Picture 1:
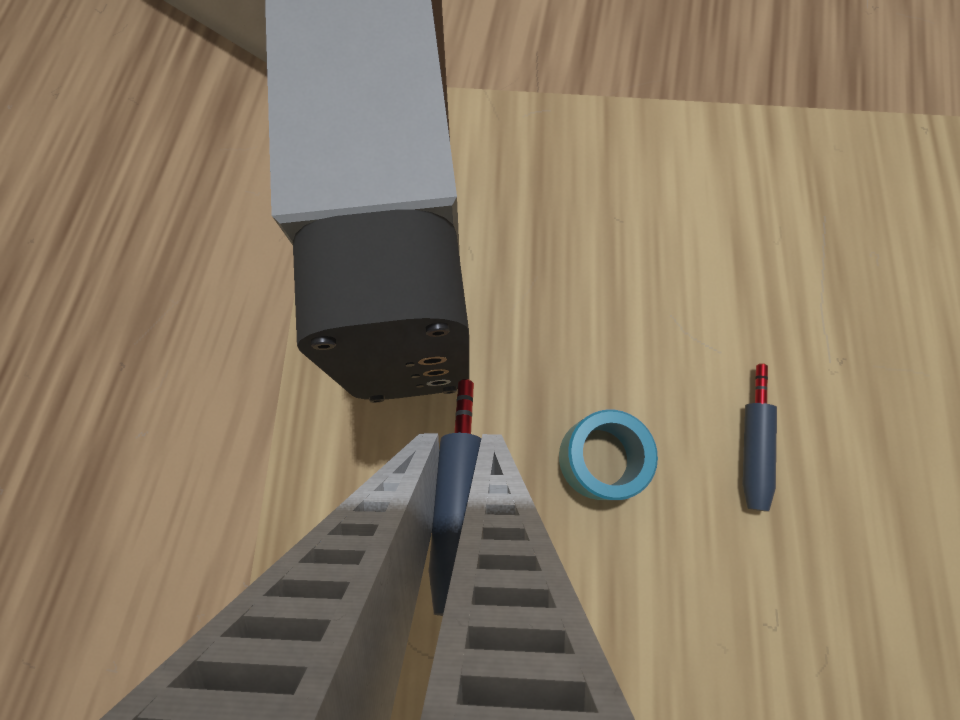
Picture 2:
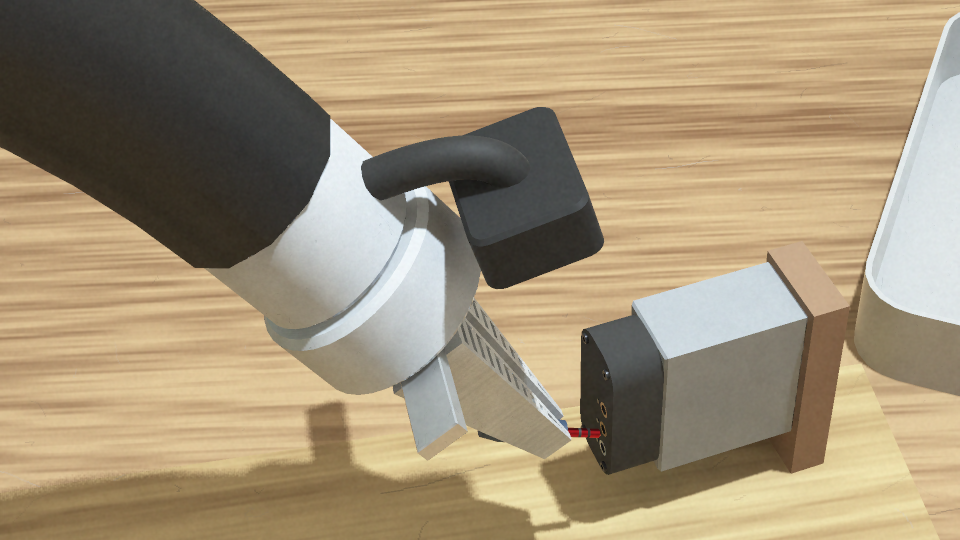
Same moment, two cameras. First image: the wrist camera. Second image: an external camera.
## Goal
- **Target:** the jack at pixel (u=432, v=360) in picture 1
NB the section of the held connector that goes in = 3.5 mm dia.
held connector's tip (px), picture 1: [466, 381]
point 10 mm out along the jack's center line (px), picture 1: [437, 406]
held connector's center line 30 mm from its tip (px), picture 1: [456, 520]
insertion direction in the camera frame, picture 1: [-0.13, -0.96, 0.25]
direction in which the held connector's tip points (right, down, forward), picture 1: [0.05, -0.86, 0.51]
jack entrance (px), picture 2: [603, 409]
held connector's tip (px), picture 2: [599, 433]
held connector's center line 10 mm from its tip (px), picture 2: [574, 432]
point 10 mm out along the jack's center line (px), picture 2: [578, 417]
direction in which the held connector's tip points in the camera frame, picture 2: [0.96, 0.06, 0.29]
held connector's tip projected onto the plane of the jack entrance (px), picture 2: [610, 430]
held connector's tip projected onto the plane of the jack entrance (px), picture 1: [463, 362]

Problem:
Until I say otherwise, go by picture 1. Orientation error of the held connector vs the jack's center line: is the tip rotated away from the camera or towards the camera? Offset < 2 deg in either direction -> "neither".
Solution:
away

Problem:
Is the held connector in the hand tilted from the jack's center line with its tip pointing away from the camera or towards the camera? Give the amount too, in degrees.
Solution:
away, 16.2 deg

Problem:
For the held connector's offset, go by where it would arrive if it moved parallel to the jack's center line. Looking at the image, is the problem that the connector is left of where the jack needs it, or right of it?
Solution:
It's right of it.

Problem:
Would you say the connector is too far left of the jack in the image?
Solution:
No

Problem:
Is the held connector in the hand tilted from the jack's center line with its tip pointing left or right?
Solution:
right

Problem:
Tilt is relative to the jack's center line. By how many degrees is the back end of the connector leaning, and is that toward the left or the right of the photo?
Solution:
10.1°, toward the left.

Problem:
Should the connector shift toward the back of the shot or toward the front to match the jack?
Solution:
Toward the front

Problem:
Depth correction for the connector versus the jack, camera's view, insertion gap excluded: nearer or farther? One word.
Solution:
nearer
